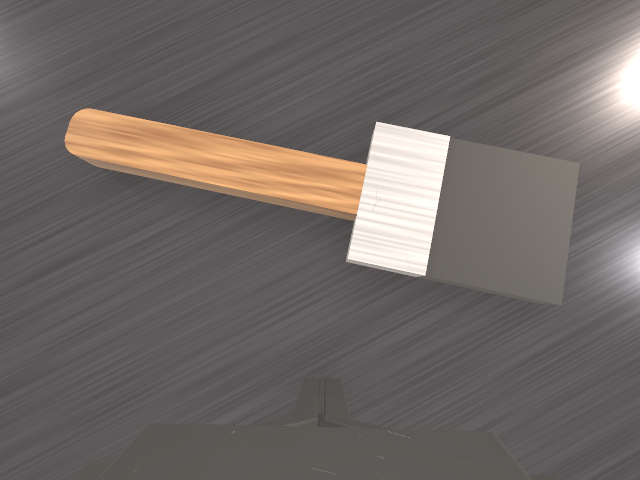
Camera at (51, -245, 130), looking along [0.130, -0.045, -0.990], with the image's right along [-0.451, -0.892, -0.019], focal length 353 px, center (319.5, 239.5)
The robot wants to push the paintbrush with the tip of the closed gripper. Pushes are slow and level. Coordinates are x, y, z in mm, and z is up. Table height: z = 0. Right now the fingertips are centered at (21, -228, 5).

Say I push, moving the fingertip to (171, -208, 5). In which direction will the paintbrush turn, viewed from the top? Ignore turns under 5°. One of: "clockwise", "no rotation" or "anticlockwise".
clockwise
